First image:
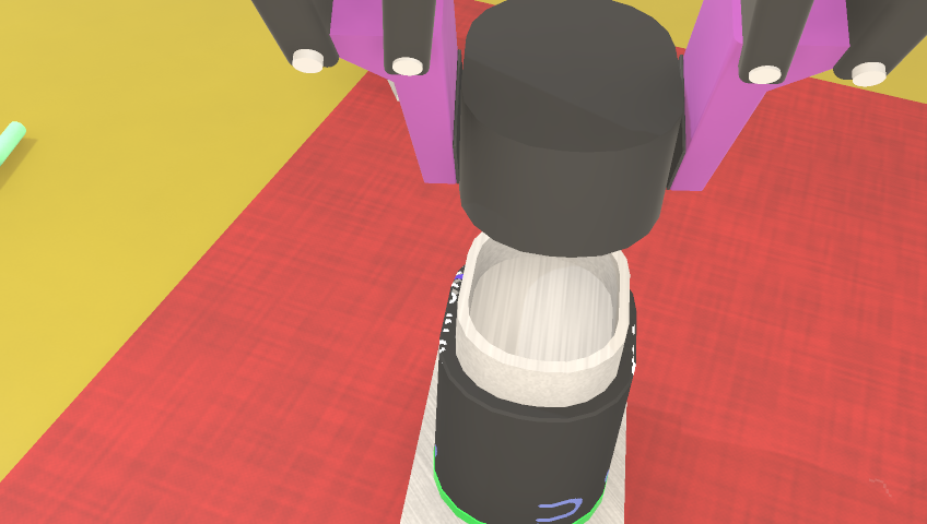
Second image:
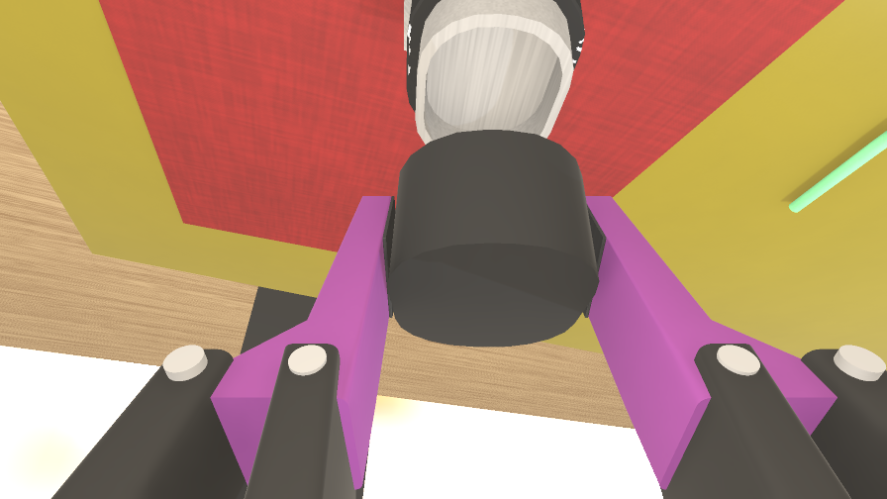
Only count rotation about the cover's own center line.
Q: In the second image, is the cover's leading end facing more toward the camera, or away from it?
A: Away
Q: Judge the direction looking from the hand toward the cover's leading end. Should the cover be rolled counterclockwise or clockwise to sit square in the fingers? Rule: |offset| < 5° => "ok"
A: ok
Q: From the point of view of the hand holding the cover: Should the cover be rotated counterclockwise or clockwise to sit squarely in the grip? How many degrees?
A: 0.1° counterclockwise
